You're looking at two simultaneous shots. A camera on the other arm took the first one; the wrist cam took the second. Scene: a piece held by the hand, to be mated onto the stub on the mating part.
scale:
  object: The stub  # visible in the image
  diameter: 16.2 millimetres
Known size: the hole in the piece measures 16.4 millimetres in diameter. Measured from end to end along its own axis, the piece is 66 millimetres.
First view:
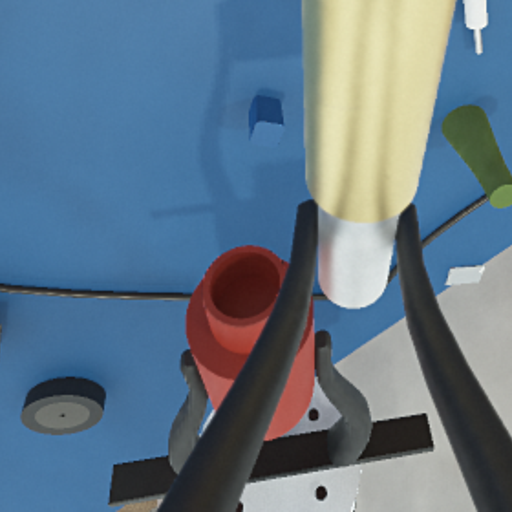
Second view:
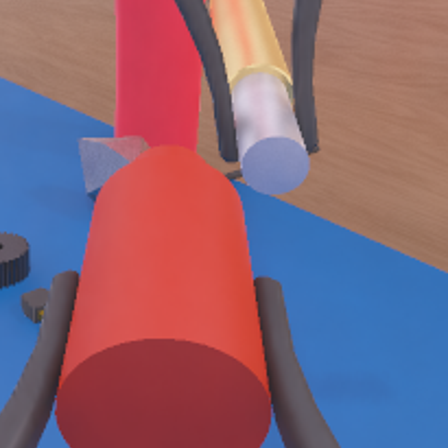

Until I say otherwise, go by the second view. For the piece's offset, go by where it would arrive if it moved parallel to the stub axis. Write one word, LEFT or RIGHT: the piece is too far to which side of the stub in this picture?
LEFT
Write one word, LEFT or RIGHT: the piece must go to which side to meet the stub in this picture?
RIGHT
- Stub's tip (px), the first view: [352, 273]
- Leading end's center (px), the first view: [245, 283]
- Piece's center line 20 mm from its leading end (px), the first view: [251, 320]
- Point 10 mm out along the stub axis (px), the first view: [350, 293]
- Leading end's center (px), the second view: [169, 181]
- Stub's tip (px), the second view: [275, 166]
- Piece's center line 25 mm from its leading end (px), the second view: [167, 247]
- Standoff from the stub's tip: 4 mm
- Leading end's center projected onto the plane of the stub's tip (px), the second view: [169, 173]
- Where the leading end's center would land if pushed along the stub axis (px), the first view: [243, 276]
